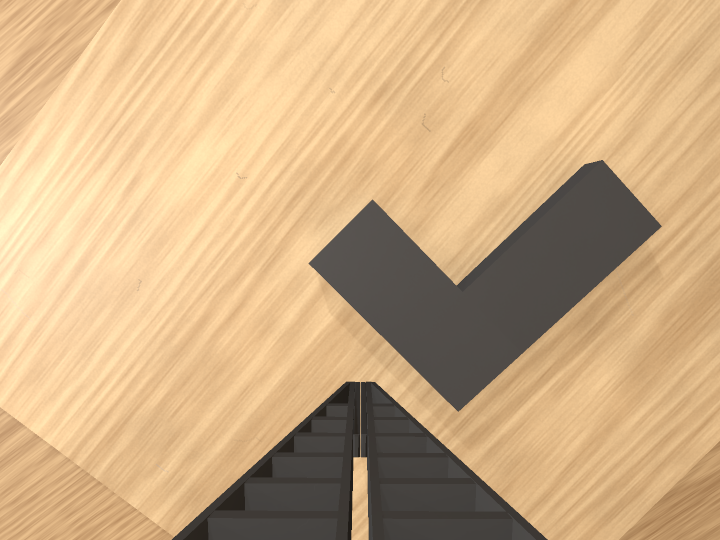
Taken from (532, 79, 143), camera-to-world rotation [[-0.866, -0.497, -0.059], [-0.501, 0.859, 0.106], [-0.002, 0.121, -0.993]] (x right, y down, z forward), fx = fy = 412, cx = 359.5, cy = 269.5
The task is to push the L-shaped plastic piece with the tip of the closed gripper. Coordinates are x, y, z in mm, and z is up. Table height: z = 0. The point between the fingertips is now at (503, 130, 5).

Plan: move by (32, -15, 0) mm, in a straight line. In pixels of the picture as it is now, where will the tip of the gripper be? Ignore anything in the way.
(299, 309)

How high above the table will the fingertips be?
6 mm

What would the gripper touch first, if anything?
Nothing

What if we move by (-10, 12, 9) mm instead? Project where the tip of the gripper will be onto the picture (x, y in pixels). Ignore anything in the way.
(368, 443)

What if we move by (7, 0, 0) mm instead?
(343, 381)
